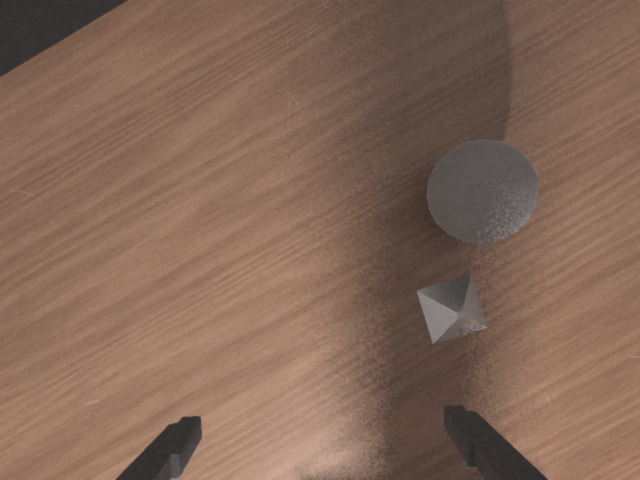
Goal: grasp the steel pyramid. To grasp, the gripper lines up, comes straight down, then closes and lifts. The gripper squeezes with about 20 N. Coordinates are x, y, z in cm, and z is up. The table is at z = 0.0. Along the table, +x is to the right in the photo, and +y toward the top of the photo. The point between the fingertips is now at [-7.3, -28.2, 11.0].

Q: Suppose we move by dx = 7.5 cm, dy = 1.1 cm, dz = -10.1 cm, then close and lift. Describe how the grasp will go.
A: It slips out of the fingers as they lift.
